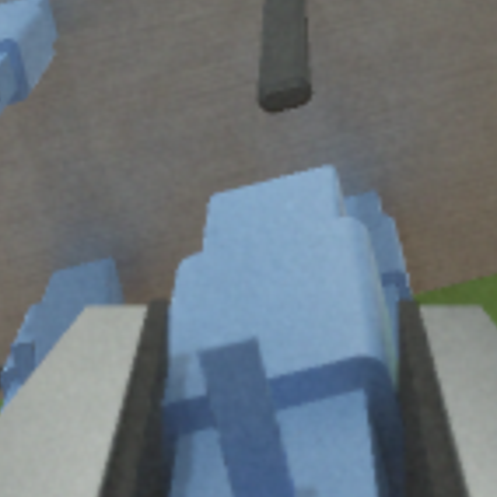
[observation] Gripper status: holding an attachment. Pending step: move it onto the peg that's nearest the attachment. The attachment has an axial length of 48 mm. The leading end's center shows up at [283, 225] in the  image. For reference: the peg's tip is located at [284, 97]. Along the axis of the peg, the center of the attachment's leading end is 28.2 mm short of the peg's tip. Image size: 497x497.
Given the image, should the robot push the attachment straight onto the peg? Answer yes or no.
Yes. It's lined up and straight, so guide it straight on.

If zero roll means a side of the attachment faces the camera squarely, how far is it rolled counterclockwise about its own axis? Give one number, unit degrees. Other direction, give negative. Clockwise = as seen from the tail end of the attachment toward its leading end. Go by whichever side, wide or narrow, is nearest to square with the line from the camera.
14.3

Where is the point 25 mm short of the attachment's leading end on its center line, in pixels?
[282, 434]

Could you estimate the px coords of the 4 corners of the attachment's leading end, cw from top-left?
[208, 194], [334, 162], [358, 256], [231, 288]

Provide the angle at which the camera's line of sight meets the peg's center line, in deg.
20.1°

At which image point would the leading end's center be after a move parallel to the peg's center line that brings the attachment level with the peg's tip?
[283, 98]

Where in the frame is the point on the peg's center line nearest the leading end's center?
[285, 225]

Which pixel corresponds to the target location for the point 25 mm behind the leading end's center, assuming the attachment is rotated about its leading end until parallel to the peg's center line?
[282, 432]
